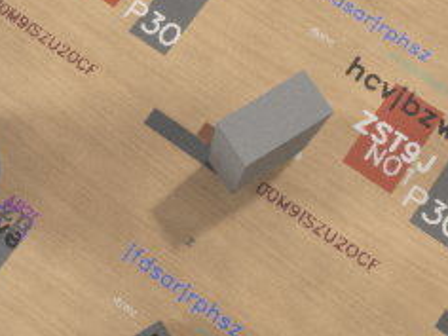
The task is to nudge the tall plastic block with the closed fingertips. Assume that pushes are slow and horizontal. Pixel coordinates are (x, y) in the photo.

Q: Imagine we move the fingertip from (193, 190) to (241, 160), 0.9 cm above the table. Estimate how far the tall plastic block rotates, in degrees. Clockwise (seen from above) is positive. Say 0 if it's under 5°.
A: 0
